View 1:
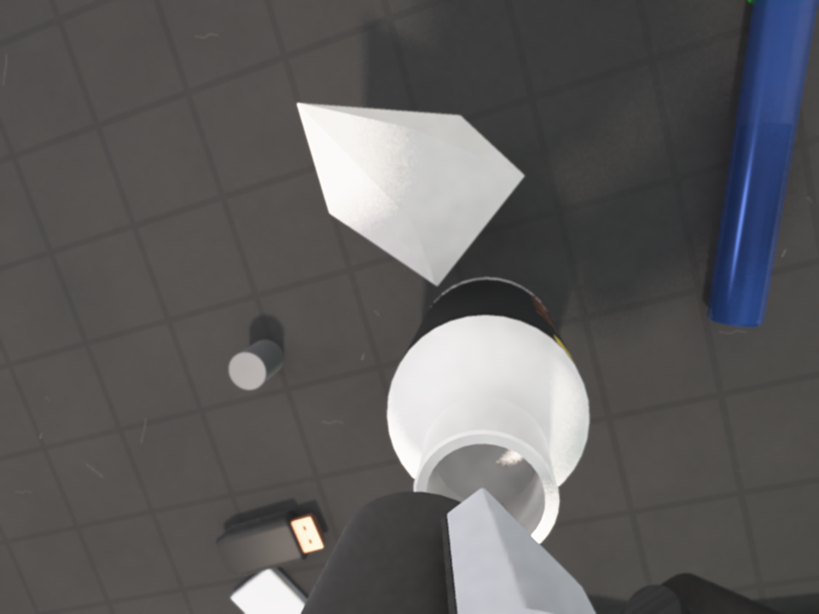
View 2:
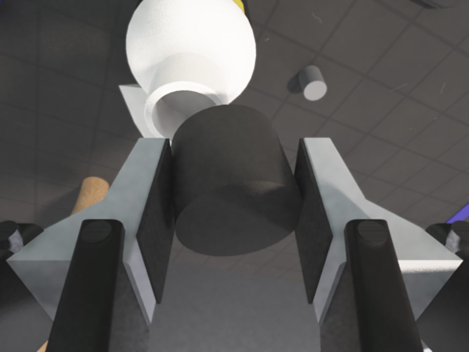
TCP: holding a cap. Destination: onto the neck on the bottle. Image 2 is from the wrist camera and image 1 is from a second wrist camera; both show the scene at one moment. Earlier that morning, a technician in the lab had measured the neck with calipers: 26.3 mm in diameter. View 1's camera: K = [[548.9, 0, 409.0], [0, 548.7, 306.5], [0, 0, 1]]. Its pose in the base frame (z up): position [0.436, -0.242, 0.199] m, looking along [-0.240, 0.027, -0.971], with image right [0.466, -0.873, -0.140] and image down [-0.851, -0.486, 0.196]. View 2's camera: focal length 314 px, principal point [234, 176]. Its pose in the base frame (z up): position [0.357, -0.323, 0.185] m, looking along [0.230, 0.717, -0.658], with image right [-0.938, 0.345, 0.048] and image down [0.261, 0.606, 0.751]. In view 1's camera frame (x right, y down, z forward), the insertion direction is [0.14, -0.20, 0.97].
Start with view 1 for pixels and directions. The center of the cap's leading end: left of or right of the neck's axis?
left
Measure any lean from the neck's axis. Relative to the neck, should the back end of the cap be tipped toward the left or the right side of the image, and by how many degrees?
Toward the right side, 5 degrees
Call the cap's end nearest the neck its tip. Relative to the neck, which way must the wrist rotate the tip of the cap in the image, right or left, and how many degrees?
Left, 5 degrees
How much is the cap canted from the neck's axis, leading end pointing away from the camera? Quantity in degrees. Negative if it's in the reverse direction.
-5
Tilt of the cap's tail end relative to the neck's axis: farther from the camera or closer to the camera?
farther
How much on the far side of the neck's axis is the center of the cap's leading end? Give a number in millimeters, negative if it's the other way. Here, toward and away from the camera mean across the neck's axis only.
7
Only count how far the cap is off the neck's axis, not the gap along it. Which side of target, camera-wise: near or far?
Far.
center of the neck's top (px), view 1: [484, 499]
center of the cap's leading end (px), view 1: [427, 572]
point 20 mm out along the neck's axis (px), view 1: [483, 572]
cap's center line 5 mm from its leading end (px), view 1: [421, 595]
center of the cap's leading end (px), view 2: [224, 148]
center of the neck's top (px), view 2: [187, 119]
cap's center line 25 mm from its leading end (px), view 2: [240, 220]
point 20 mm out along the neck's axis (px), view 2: [183, 166]
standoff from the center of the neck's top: 12 mm
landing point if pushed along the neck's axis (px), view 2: [223, 121]
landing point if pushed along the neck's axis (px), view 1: [434, 528]
